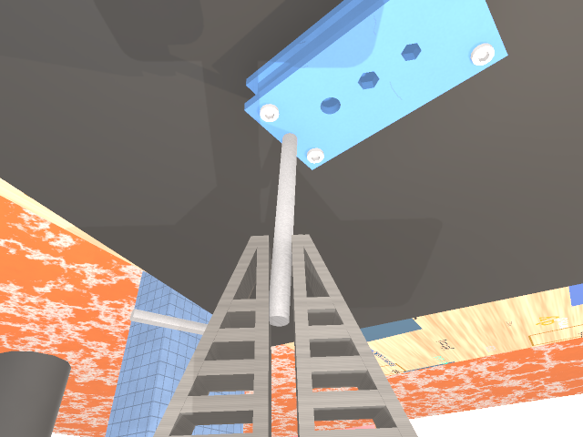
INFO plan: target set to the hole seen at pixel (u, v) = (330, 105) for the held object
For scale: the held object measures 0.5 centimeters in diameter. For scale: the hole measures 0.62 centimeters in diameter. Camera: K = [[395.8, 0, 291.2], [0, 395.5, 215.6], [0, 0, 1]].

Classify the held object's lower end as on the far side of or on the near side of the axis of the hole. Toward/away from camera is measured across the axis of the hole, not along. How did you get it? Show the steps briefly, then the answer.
Leading end at [289, 139], hole at [330, 105]
Gap along the axis ≈ 0.4 mm
Pushed straight in, it lands at [289, 138]
Its miss has a component of 27.9 px to the far side
Scale that way ≈ 2.48 px/mm
Offset = 27.9 / 2.48 = 11.2 mm
Answer: far side
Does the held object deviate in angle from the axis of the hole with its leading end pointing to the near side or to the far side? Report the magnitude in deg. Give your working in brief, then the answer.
If it were straight, the held object would be seen about 41° from end-on
It's seen about 38° from end-on
Its rear end leans 41 - 38 = 3° to the near side, so its leading end points to the far side
Answer: far side, 3°
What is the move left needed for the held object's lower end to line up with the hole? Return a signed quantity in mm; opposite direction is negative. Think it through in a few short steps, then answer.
Leading end at [289, 139], hole at [330, 105]
Gap along the axis ≈ 0.4 mm
Pushed straight in, it lands at [289, 138]
Its miss has a component of 43.4 px left
Scale that way ≈ 3.12 px/mm
Offset = 43.4 / 3.12 = 13.9 mm
Answer: -13.9
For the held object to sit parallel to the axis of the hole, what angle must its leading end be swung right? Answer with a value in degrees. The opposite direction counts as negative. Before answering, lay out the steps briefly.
Leading end at [289, 139]
50 mm back along its center line: [281, 263]
If it were straight, that would be at [295, 270]
The difference has a component of 12.6 px left
At about 3.95 px/mm, that's 12.6 / 3.95 = 3.2 mm
Its rear end leans asin(3.2 / 50) = 4° that way, so its leading end points right
Answer: -4
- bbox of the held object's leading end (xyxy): [282, 133, 297, 145]
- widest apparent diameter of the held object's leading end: 15 px
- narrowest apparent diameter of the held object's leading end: 12 px
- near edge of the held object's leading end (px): [289, 133]
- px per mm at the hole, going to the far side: 2.7
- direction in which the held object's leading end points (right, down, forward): [0.04, -0.75, 0.66]
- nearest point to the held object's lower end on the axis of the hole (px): [330, 106]
